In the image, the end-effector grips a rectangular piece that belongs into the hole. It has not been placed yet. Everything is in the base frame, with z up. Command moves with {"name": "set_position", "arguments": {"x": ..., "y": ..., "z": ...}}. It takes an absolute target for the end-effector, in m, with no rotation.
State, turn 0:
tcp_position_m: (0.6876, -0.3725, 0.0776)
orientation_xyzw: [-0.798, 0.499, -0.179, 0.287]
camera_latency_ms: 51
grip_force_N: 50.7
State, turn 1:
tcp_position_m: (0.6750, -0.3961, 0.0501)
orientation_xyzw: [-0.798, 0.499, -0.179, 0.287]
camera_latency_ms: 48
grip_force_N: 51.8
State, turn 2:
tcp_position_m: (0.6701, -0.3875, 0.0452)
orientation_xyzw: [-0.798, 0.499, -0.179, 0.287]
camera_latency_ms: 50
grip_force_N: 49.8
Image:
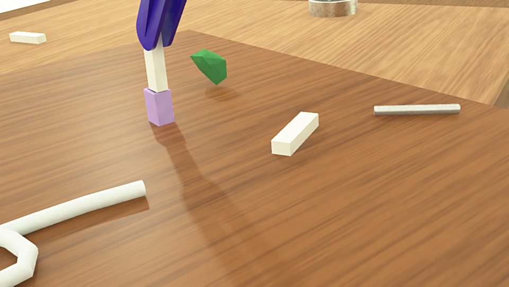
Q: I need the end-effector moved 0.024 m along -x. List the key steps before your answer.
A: Now at (0.6701, -0.3875, 0.0452)
Move by (-0.0240, 0.0000, 0.0000)
x: 0.6701 - 0.0240 = 0.6461
y: -0.3875 + 0.0000 = -0.3875
z: 0.0452 + 0.0000 = 0.0452
Answer: {"name": "set_position", "arguments": {"x": 0.6461, "y": -0.3875, "z": 0.0452}}
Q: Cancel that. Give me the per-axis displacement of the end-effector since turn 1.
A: (-0.0049, 0.0086, -0.0049)
